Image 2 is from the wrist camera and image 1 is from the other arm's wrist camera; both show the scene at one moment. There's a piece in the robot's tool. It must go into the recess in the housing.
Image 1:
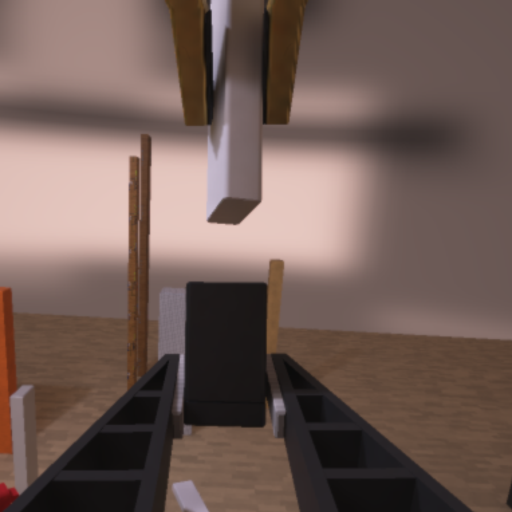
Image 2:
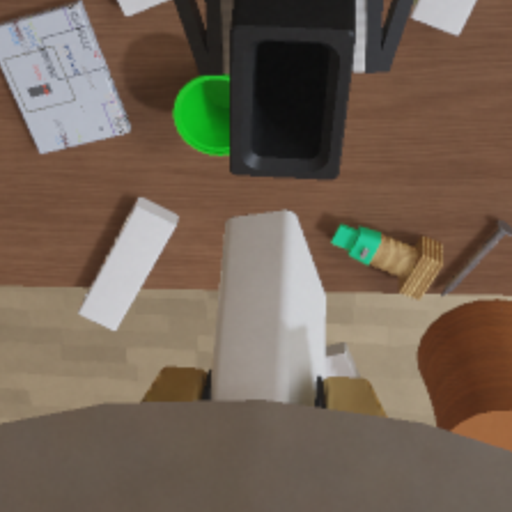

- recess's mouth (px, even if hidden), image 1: (228, 289)
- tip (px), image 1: (232, 213)
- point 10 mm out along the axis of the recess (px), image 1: (229, 247)
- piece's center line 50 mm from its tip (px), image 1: (235, 28)
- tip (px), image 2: (277, 261)
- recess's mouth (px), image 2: (288, 110)
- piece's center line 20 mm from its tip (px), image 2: (271, 385)
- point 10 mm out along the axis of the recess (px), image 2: (285, 159)
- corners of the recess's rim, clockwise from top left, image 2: (253, 47), (330, 50), (318, 166), (250, 163)
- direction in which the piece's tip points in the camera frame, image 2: [0.07, -0.80, 0.59]
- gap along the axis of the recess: 21 mm
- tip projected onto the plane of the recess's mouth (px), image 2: (283, 155)
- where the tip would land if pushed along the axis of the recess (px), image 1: (230, 293)
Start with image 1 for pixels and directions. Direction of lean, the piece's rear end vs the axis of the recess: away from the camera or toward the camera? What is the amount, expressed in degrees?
away, 2 degrees
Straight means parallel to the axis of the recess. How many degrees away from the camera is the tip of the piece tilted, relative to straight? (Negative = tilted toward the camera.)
-2°
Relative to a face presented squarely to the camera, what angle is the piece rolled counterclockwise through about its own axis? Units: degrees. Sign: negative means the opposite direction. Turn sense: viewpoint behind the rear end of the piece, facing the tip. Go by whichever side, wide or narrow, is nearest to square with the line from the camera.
15
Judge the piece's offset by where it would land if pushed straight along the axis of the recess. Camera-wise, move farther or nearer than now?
Nearer
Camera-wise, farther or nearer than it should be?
Farther
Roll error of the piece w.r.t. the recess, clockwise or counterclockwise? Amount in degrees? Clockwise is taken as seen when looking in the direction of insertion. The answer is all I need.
counterclockwise, 16 degrees
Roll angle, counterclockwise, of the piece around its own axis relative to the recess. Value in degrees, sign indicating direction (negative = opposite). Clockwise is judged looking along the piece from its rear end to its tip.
16
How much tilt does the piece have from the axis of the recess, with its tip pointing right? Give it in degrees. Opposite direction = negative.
0
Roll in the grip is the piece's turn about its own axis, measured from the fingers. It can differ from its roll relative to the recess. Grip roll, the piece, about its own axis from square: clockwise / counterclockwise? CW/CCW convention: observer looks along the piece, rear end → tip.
counterclockwise
